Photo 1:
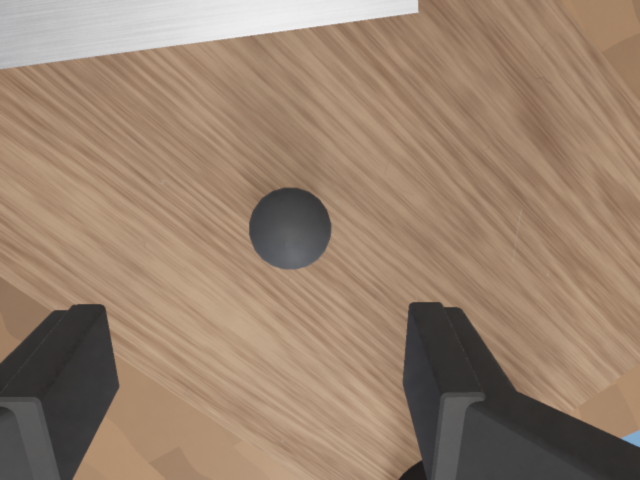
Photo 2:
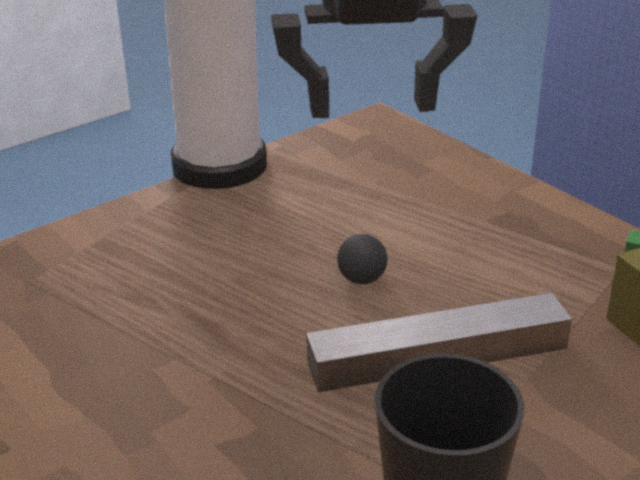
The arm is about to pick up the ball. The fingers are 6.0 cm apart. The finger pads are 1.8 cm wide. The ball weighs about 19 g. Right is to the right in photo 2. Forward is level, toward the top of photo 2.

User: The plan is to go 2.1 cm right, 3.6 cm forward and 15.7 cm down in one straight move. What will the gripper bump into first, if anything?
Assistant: The ball
